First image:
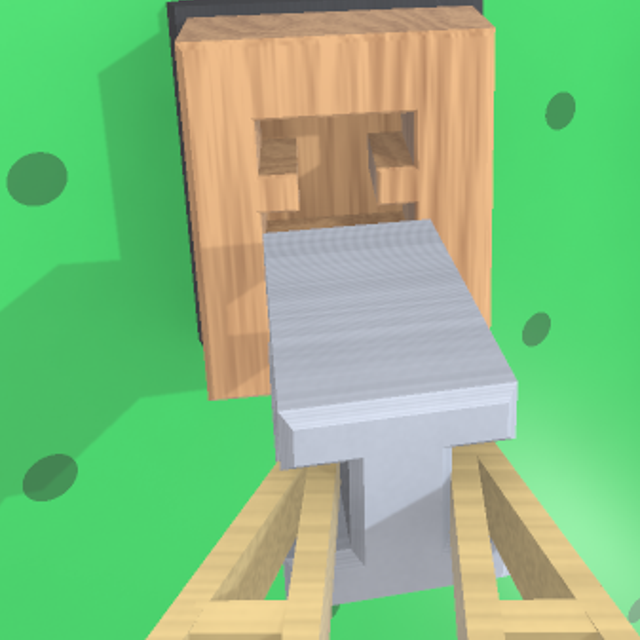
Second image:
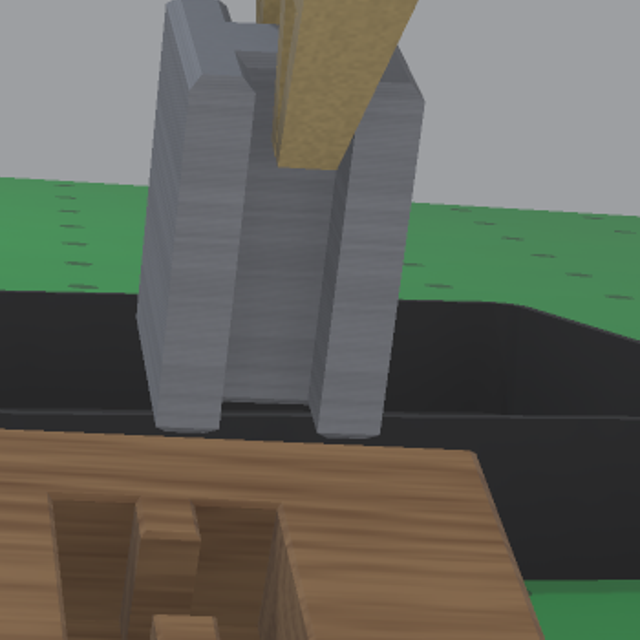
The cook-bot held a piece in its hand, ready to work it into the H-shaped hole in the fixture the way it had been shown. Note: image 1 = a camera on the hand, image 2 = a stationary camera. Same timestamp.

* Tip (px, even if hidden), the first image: (348, 297)
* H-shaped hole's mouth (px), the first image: (337, 191)
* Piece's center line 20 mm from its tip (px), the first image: (372, 387)
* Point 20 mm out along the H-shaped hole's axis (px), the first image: (345, 251)
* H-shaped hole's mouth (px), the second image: (178, 572)
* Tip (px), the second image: (252, 384)
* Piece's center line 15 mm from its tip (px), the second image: (267, 252)
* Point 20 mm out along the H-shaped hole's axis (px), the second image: (201, 414)
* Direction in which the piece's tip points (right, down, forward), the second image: [-0.06, 0.93, 0.36]
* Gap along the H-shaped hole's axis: 24.0 mm
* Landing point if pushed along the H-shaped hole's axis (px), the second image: (222, 574)
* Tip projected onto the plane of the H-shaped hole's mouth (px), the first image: (338, 217)
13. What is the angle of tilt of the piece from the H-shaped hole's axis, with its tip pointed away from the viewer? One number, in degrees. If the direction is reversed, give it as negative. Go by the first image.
1
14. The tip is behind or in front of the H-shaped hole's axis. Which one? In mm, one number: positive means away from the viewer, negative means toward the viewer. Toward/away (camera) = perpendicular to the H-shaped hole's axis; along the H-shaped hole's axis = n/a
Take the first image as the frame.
4.7
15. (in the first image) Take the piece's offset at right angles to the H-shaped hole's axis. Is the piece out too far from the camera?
Yes
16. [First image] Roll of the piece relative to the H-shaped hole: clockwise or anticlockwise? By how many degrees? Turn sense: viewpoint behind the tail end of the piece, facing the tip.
1 degree clockwise
